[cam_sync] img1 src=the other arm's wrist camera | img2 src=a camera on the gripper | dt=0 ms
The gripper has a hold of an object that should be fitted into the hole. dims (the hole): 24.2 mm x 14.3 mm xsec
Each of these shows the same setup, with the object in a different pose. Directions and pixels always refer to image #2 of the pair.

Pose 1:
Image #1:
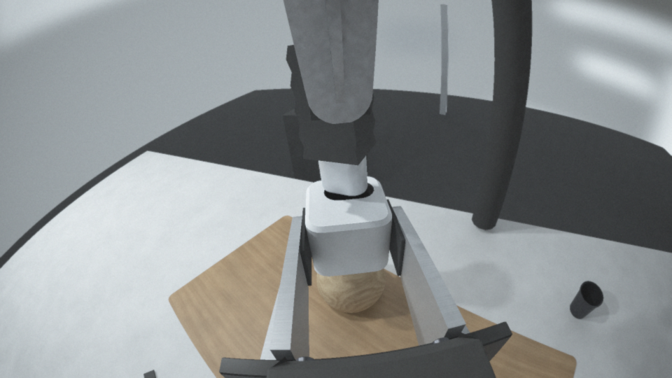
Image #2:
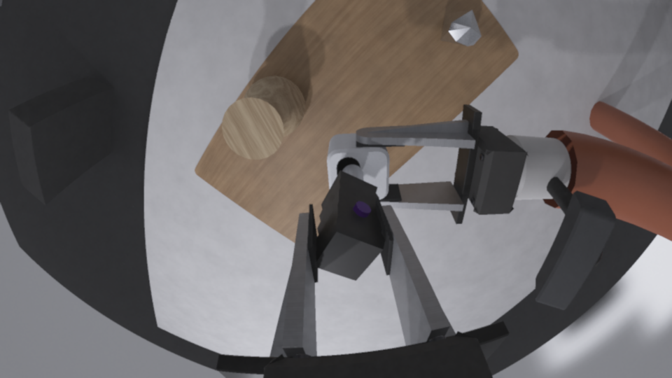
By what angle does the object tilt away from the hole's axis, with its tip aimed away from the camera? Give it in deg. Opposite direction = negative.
-1.9
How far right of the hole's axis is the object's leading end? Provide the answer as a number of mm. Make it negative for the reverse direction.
0
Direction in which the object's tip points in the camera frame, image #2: [0.05, -0.53, 0.84]

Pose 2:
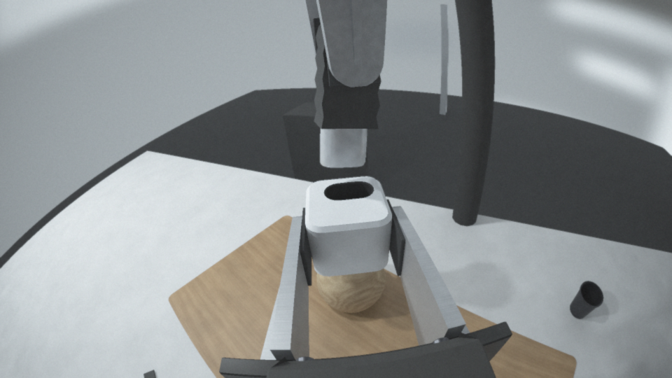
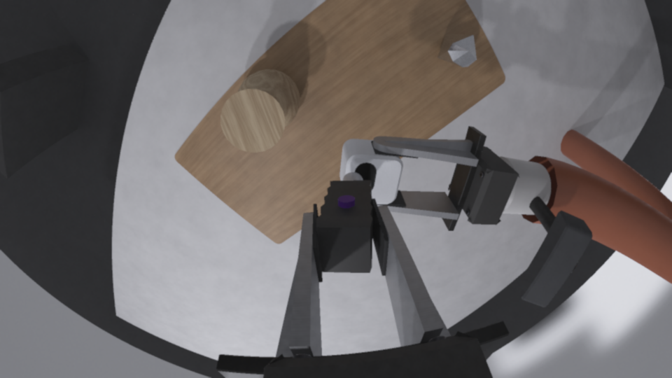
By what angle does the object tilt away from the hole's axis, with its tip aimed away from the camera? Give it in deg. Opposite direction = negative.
10.0
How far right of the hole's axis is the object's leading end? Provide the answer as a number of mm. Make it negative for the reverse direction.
-9
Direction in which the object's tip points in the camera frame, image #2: [0.11, -0.39, 0.91]
